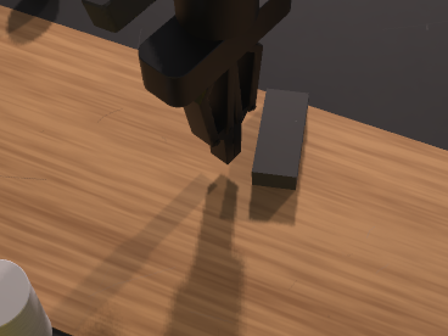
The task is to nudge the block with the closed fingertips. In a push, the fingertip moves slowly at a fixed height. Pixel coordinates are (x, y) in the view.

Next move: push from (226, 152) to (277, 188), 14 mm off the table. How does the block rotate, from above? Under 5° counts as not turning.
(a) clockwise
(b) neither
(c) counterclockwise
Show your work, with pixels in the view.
In the view, it goes mostly right.
The center of mass is at (280, 138). Projected to the push's height, it's at (281, 134).
The push's line passes below the center of mass.
Pushing right, below the center of mass, turns it counterclockwise.
Answer: c
